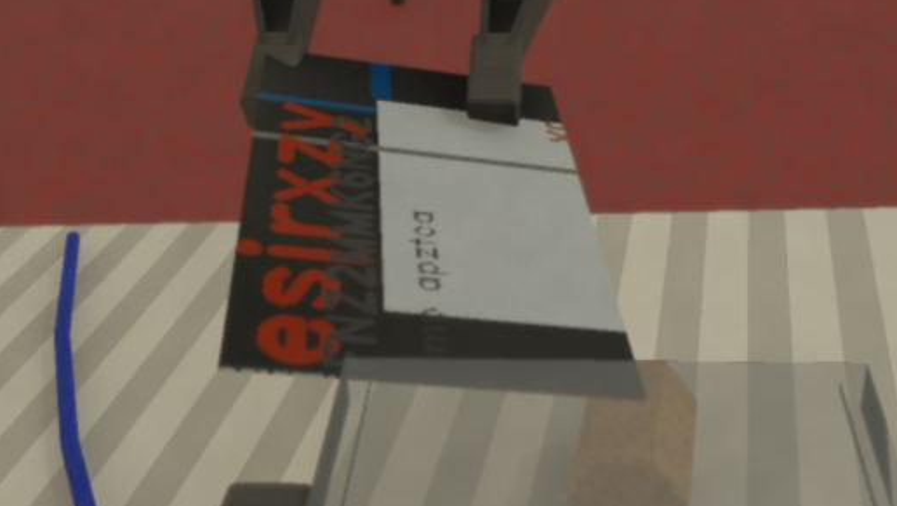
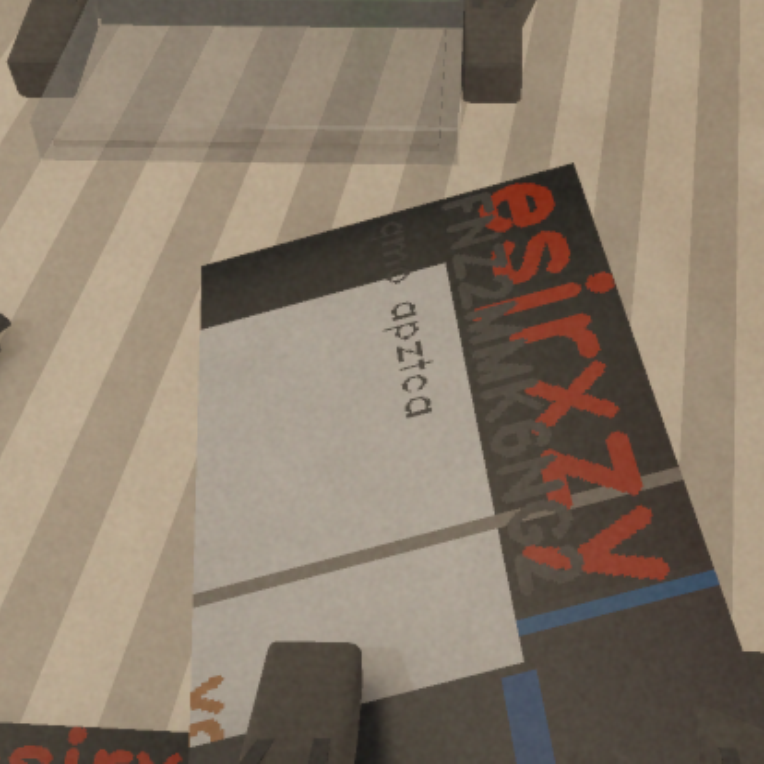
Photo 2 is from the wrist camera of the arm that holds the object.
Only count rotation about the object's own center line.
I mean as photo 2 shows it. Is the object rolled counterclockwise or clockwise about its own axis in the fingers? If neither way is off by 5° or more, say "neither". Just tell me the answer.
counterclockwise
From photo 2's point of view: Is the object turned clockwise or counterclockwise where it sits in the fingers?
counterclockwise
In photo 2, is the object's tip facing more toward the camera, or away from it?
away
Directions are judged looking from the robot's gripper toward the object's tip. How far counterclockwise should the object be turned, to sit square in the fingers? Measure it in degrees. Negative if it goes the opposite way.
-13.3
